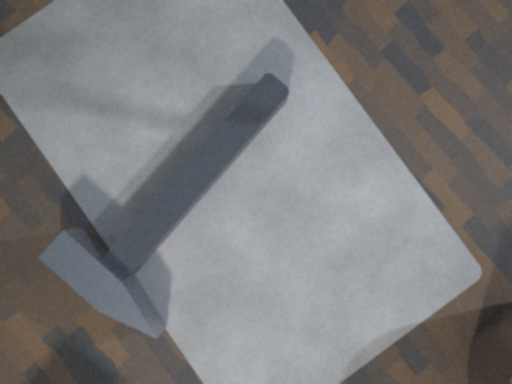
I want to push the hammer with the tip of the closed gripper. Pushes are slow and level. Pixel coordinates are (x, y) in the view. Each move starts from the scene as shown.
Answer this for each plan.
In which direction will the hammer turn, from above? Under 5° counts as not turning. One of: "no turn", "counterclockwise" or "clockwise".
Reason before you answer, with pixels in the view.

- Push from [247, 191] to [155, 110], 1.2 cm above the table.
Center of mass: [112, 266]
Looking along the push, its line passes 10.2 cm right of the center of mass.
Pushing on the right turns it counterclockwise.
Answer: counterclockwise

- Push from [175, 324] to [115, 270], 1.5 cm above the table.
Center of mass: [112, 266]
Looking along the push, its line passes 0.1 cm right of the center of mass.
That leaves almost no lever to turn it.
Answer: no turn

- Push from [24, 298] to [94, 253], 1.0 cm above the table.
Center of mass: [112, 266]
Looking along the push, its line passes 1.5 cm left of the center of mass.
Pushing on the left turns it clockwise.
Answer: clockwise

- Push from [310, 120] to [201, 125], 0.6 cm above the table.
Center of mass: [112, 266]
Looking along the push, its line passes 9.8 cm right of the center of mass.
Pushing on the right turns it counterclockwise.
Answer: counterclockwise

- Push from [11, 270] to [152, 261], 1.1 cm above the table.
Center of mass: [112, 266]
Looking along the push, its line passes 0.1 cm left of the center of mass.
The fingertip meets that side 45° from head-on, so it slides along it, and the force ends up left of the center of mass.
That turns it clockwise.
Answer: clockwise

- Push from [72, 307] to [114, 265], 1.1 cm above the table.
Center of mass: [112, 266]
The line of the push goes through the center of mass.
That leaves almost no lever to turn it.
Answer: no turn
